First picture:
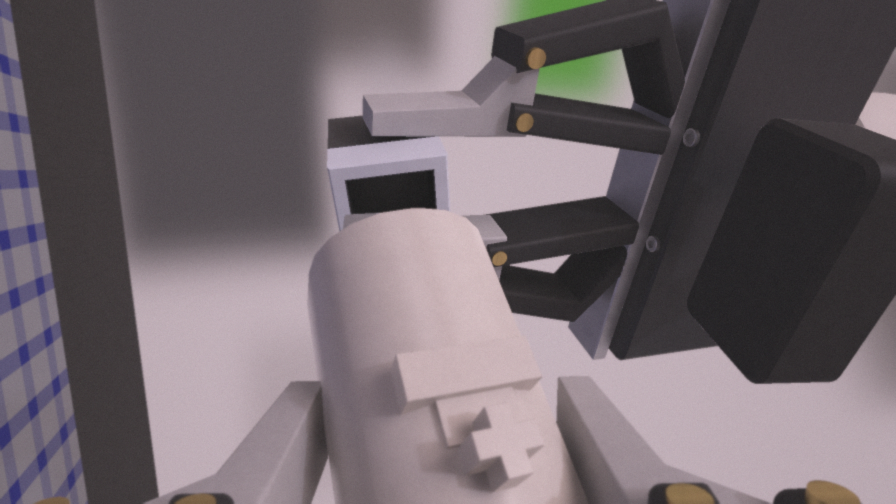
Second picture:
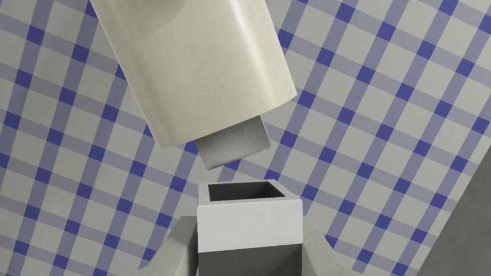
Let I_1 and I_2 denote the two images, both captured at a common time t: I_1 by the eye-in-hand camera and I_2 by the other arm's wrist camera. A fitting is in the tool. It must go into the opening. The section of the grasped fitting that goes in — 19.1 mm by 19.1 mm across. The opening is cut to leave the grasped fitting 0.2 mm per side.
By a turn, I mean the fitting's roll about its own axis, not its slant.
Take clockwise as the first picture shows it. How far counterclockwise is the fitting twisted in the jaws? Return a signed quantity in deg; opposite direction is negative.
-14.1
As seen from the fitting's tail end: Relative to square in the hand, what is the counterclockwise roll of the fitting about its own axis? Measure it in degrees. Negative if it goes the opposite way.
-14.1
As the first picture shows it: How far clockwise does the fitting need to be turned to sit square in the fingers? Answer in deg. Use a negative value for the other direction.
-14.1
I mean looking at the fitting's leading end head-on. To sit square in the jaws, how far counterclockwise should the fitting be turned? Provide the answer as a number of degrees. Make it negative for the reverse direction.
-14.1
